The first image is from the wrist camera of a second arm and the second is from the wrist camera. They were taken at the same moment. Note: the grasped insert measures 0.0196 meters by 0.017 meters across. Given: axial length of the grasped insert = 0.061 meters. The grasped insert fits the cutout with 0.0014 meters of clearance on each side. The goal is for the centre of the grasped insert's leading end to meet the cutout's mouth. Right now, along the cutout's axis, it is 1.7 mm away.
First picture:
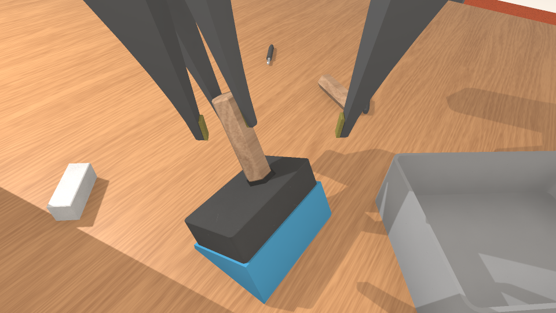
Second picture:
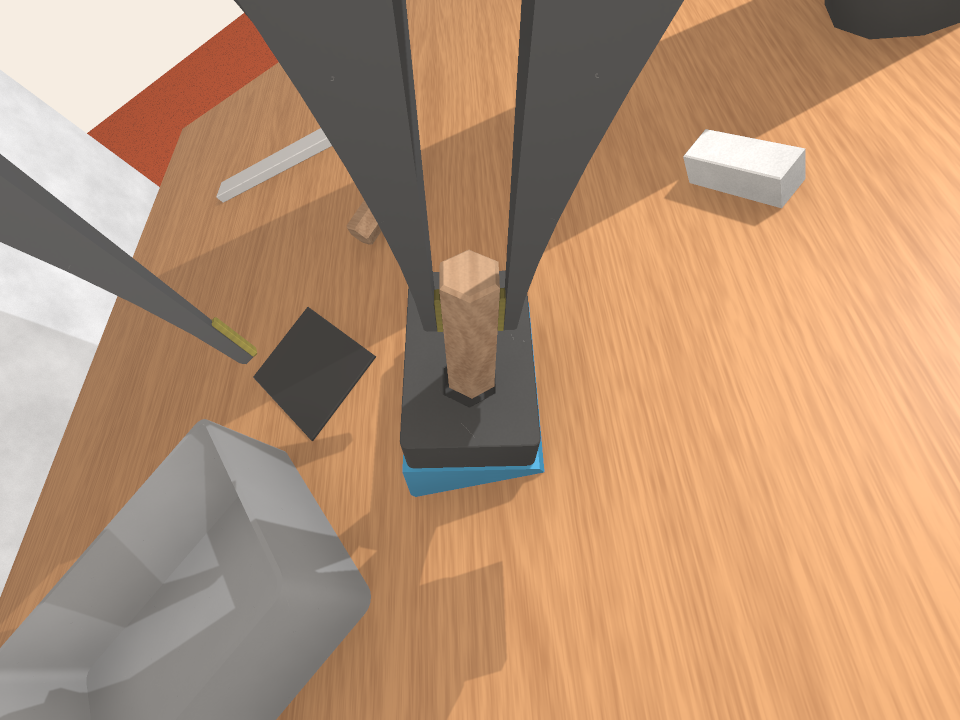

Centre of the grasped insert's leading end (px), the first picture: [258, 174]
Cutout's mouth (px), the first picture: [260, 176]
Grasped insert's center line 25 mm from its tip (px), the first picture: [245, 144]
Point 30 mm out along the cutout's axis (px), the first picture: [245, 140]
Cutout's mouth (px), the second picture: [469, 380]
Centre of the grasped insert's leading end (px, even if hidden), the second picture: [471, 377]
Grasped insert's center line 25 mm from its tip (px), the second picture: [470, 341]
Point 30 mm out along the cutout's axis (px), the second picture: [467, 337]
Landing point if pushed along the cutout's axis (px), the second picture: [471, 379]
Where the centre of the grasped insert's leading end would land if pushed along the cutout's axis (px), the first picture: [259, 176]
